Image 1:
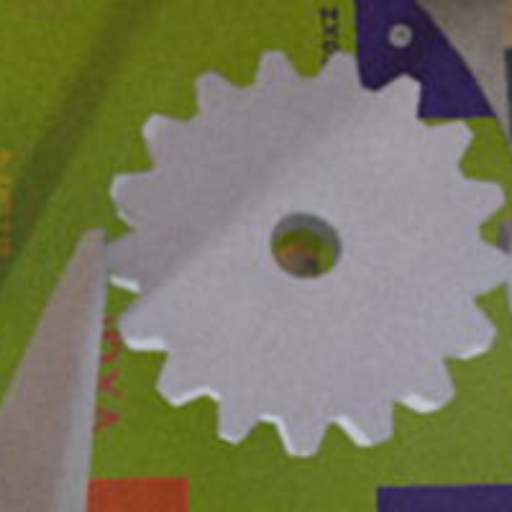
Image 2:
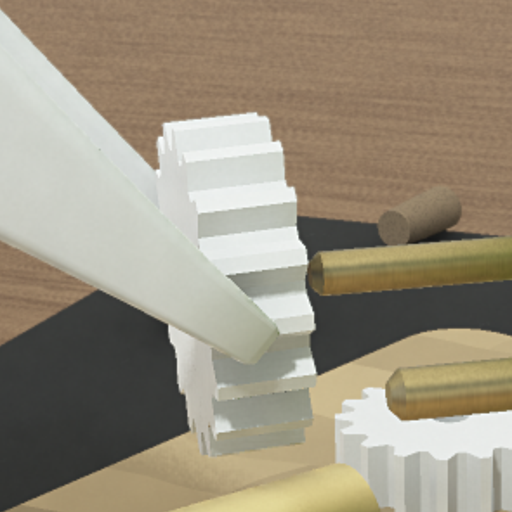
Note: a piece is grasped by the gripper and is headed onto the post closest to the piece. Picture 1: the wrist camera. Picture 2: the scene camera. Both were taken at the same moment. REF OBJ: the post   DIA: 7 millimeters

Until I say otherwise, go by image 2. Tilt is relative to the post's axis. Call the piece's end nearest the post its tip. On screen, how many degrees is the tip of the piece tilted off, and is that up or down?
3°, up
